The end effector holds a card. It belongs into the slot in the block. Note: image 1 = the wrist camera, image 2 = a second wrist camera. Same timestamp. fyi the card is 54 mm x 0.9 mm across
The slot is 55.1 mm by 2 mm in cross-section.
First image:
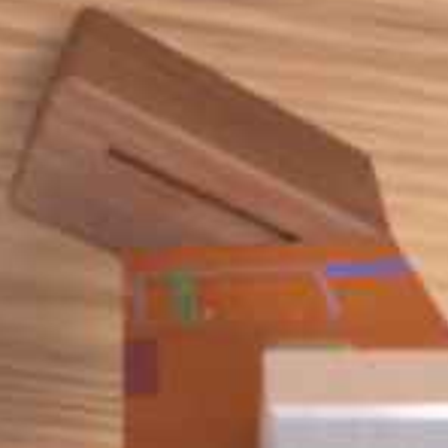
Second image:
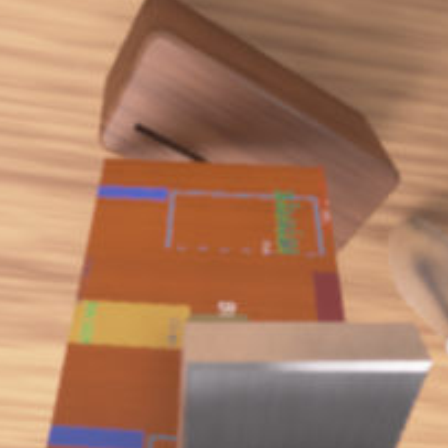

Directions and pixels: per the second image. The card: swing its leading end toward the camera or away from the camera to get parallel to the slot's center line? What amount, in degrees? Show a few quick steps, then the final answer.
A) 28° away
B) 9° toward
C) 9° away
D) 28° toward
If it were straight, the card would be seen about 26° from end-on
It's seen about 35° from end-on
Its rear end leans 35 - 26 = 9° away from the camera, so its leading end points toward the camera
Answer: C
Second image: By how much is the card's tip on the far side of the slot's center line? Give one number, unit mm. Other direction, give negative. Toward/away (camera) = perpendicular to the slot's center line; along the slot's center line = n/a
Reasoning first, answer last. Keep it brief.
The second image: leading end at (212, 163), slot at (229, 175)
The first image: leading end at (259, 244), slot at (234, 211)
Let g be the gap along the axis, d the offset away from the second image's camera, and s the offset to the right in the second image
s ≈ -3.5 mm
In the second image it looks -3.8 mm out along the axis: 0.46 g + 0.89 d + 0.02 s = -3.8
In the first image it looks 6.6 mm out along the axis: 0.51 g - 0.84 d + 0.17 s = 6.6
Solving: g = 3.9 mm, d = -6.2 mm
Answer: -6.2
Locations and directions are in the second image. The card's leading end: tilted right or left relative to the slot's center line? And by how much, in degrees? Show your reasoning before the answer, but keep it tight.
Leading end at (212, 163)
50 mm back along its center line: (208, 313)
If it were straight, that would be at (233, 282)
The difference has a component of 31.0 px left
At about 5.15 px/mm, that's 31.0 / 5.15 = 6.0 mm
Its rear end leans asin(6.0 / 50) = 7° that way, so its leading end points right
Answer: 7° right
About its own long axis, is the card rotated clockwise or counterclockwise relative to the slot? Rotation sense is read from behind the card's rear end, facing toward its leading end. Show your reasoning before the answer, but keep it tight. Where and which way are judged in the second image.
Across its leading end, its midline runs from (110, 159) to (317, 168)
Matched to the slot, that would run from (120, 114) to (296, 207)
So it's rolled about 28° counterclockwise
Answer: Counterclockwise
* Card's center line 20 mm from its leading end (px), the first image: (273, 289)
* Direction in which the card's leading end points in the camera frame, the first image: [-0.08, -0.55, 0.83]
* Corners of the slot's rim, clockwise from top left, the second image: (138, 122), (315, 217), (311, 223), (134, 129)
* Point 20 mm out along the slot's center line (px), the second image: (237, 215)
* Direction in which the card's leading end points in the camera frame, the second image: [0.08, -0.79, 0.61]
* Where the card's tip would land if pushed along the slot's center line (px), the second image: (211, 156)
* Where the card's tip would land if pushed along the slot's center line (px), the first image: (258, 234)
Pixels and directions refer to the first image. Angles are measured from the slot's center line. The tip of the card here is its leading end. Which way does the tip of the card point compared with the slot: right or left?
Left
